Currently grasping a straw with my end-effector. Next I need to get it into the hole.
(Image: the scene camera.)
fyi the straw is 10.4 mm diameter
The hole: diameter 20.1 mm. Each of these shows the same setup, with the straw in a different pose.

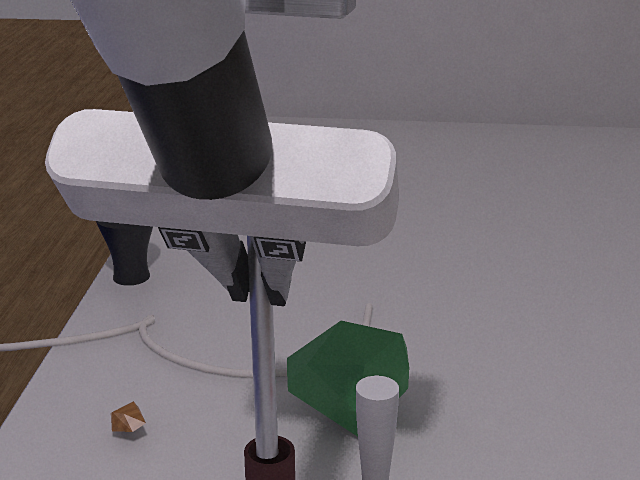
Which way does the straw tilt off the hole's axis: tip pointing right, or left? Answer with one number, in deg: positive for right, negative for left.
0

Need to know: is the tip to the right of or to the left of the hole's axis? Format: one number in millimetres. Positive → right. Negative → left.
-1.0

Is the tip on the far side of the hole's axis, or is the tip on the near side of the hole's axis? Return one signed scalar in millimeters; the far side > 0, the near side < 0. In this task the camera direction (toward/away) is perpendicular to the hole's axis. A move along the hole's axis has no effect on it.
-3.7

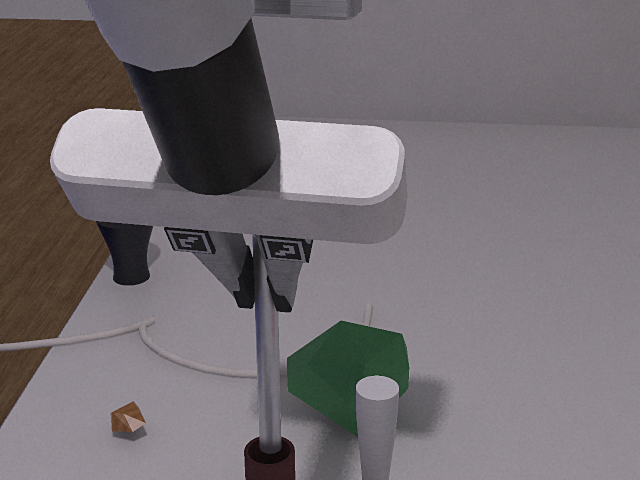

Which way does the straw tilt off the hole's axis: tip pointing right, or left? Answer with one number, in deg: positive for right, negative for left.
0

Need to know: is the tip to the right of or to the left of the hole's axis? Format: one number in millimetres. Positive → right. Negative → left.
0.6

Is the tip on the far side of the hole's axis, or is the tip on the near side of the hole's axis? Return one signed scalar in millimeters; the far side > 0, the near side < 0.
2.5

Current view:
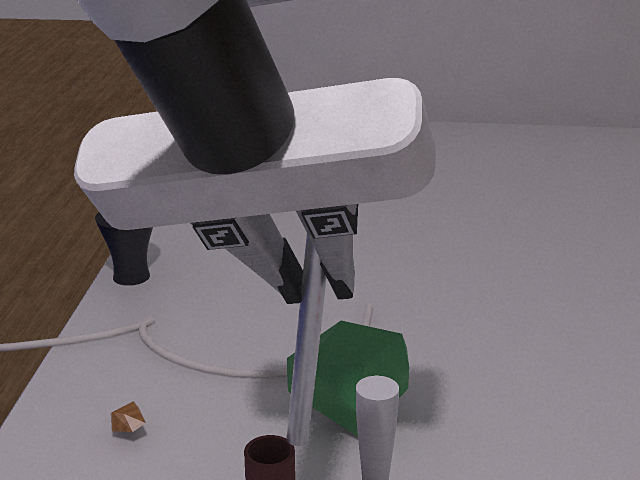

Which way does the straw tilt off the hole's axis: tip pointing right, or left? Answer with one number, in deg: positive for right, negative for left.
-6

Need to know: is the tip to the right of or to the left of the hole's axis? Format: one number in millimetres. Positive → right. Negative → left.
13.3

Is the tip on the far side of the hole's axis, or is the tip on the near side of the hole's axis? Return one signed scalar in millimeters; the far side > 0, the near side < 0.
-2.9

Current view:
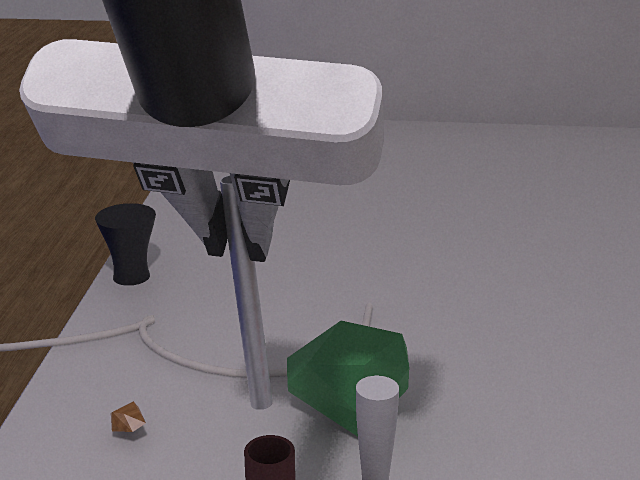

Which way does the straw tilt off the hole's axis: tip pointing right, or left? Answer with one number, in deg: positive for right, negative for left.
5

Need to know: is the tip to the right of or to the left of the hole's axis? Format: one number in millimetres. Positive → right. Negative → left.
-2.8

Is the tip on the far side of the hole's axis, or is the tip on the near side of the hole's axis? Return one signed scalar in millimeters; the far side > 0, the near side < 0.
4.5

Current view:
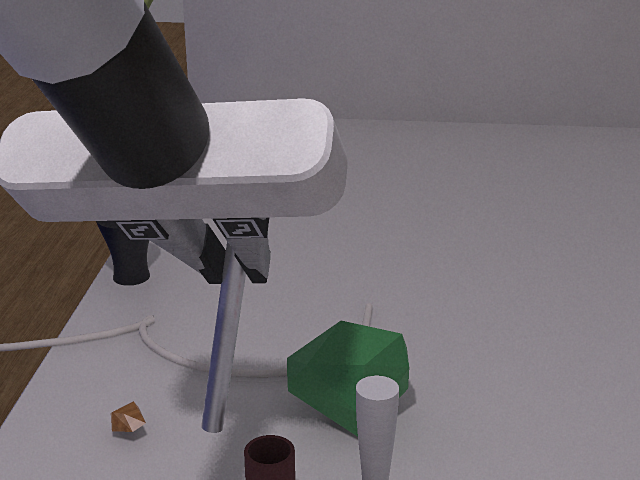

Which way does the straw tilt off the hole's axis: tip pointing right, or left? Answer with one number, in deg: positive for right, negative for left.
-10

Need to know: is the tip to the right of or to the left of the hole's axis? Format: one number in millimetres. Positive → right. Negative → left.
-26.3

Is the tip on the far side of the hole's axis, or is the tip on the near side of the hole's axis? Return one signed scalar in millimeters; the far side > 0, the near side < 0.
7.4
